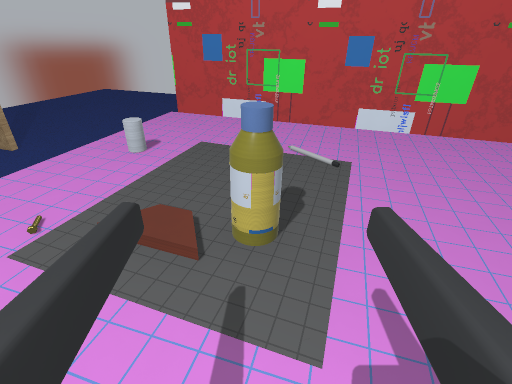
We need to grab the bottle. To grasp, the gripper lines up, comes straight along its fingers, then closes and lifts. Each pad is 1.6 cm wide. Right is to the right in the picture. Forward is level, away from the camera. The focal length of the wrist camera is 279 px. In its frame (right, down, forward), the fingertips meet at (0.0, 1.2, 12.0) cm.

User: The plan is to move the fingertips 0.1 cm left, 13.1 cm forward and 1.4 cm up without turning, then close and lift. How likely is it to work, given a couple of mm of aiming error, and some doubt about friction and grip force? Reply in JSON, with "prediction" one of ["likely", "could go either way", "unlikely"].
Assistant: {"prediction": "unlikely"}

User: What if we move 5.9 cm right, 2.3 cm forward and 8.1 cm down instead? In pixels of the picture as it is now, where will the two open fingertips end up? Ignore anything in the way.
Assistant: (269, 303) and (421, 306)
